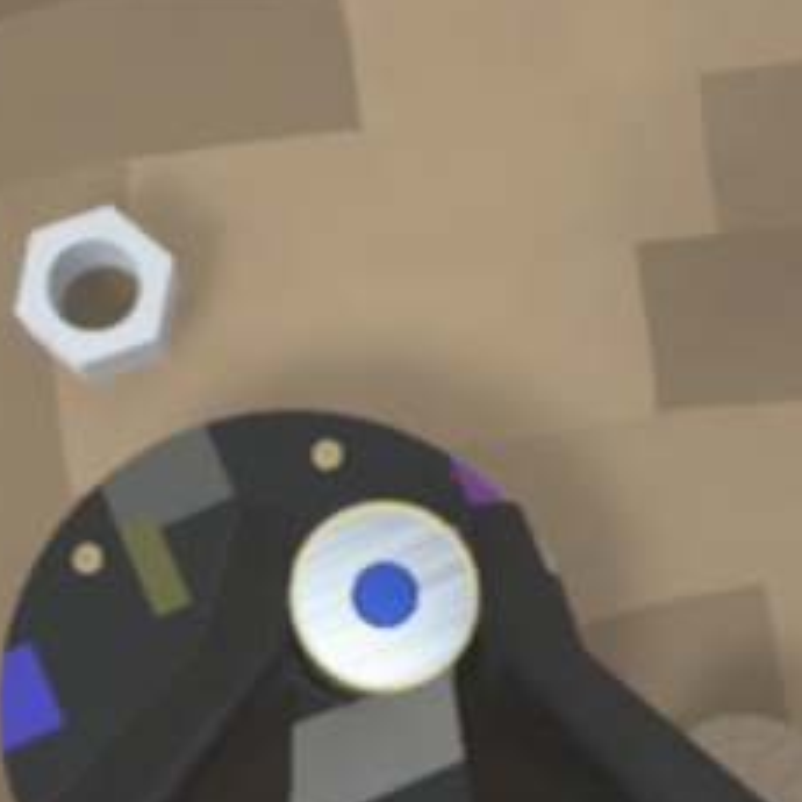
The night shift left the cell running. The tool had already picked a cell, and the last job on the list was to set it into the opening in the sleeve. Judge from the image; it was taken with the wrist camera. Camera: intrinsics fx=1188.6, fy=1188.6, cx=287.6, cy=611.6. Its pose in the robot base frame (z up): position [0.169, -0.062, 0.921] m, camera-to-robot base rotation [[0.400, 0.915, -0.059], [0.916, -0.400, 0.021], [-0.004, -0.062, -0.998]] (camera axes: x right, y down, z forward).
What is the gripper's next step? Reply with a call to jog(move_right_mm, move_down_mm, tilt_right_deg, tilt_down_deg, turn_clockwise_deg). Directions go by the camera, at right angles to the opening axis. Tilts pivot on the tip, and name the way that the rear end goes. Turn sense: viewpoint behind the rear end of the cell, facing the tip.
jog(0.1, 0.0, 1, 0, 0)

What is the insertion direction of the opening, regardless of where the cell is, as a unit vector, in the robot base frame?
[0.00, 0.00, -1.00]

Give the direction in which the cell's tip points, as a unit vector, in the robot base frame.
[0.02, 0.02, -1.00]

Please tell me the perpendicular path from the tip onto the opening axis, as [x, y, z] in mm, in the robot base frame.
[0.1, 0.1, 0.0]
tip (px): (360, 631)
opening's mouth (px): (346, 643)
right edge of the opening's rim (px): (398, 643)
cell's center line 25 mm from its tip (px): (369, 617)
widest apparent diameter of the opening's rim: 104 px
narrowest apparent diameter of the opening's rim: 103 px
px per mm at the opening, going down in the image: 6.8
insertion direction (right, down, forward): [0.00, 0.06, 1.00]
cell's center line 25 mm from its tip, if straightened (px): (375, 620)
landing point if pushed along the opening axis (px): (346, 643)
